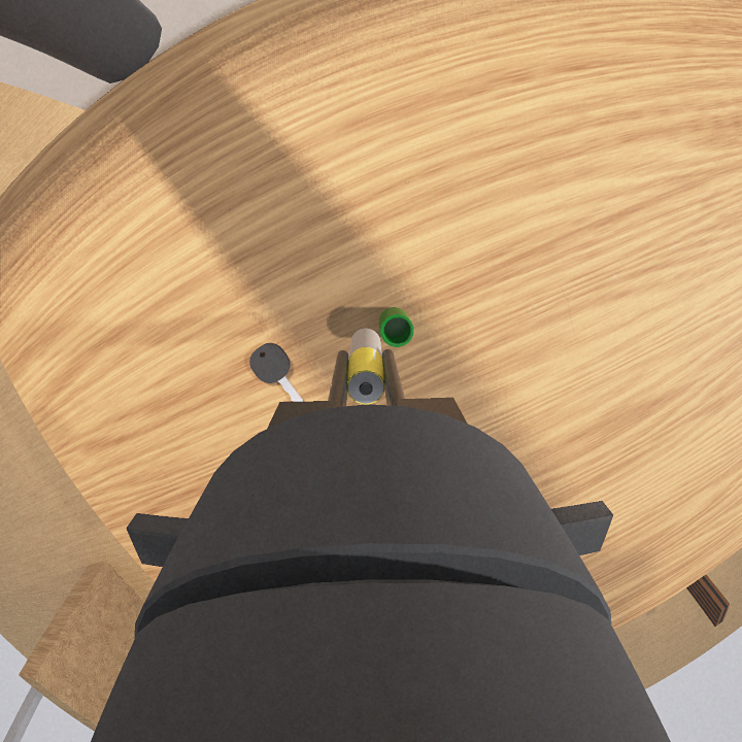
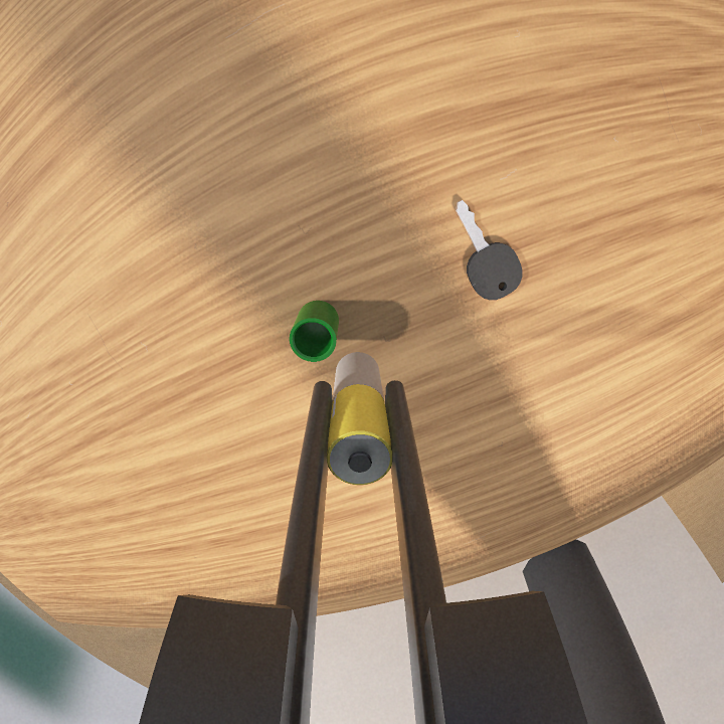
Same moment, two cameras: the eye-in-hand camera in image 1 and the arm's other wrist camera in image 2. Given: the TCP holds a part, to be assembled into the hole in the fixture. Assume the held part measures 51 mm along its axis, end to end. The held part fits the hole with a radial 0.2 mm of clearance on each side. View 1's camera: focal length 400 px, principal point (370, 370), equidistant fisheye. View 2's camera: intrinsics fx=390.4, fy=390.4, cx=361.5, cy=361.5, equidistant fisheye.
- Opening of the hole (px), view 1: (397, 331)
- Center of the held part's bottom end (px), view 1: (365, 342)
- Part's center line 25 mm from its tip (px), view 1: (365, 362)
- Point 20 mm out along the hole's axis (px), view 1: (400, 340)
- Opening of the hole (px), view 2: (312, 340)
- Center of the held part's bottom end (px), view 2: (357, 372)
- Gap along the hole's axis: 26 mm
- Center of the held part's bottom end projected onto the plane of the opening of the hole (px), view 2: (357, 342)
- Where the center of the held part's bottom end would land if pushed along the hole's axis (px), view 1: (365, 330)
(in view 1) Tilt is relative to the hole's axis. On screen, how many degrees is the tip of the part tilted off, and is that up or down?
5°, up
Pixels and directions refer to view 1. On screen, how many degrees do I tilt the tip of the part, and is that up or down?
5°, down
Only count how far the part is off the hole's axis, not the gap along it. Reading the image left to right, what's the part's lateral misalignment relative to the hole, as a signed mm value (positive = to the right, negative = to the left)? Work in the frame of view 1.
-17 mm
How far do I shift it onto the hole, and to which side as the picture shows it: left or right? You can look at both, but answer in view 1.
17 mm to the right
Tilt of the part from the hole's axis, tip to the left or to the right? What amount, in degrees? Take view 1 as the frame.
0 degrees
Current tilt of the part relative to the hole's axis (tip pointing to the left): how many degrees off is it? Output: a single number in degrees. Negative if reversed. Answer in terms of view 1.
0
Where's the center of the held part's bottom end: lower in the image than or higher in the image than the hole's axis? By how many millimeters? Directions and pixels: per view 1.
0 mm
